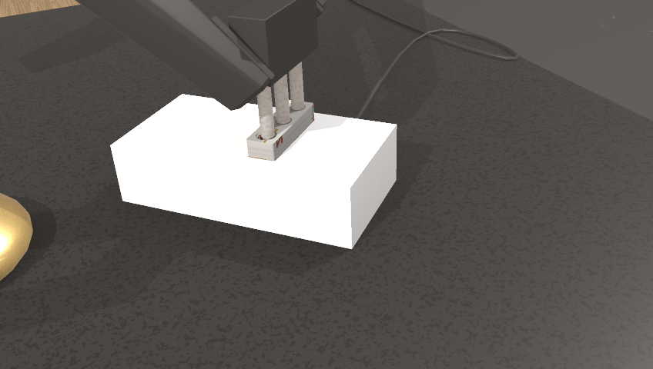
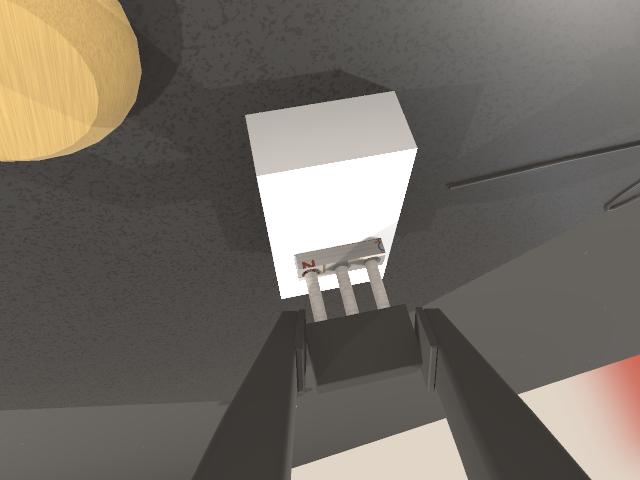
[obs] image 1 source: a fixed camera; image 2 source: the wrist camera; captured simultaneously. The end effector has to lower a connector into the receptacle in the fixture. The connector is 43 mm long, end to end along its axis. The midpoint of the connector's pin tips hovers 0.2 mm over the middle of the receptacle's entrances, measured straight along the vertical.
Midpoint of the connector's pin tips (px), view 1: (283, 120)
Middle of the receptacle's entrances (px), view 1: (281, 120)
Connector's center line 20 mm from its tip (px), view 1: (279, 67)
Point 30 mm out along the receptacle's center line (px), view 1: (274, 39)
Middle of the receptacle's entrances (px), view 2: (341, 267)
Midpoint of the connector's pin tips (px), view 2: (340, 268)
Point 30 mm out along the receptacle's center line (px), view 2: (361, 341)
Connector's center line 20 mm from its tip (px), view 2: (353, 316)
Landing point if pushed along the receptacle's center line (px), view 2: (340, 268)
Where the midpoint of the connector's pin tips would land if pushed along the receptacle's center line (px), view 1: (283, 121)
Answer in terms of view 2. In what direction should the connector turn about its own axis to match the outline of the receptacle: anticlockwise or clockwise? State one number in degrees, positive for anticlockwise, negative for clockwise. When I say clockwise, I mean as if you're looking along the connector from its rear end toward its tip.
1
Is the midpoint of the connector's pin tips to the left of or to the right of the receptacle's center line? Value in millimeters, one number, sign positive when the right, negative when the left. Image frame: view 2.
-0.5
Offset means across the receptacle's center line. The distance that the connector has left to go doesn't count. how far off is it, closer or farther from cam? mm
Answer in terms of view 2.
farther, 0.9 mm
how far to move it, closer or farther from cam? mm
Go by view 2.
closer, 0.9 mm
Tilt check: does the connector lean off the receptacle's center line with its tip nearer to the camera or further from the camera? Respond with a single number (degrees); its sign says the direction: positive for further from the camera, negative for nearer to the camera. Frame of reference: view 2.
0
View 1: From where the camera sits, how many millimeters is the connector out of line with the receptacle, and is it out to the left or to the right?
0.7 mm, to the right
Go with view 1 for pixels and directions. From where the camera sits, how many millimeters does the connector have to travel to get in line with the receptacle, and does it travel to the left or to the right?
0.7 mm, to the left
